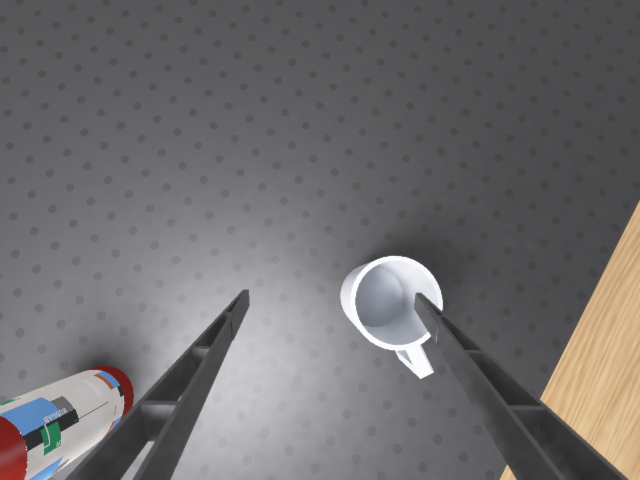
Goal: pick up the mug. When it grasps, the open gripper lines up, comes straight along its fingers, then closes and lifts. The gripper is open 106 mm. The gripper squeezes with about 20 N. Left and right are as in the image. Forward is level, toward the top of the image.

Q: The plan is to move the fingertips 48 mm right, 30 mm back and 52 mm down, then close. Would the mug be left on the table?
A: No

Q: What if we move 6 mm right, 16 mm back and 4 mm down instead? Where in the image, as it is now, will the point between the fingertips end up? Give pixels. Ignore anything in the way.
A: (341, 323)

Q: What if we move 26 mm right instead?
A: (372, 298)

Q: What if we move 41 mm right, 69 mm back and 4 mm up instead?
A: (401, 418)
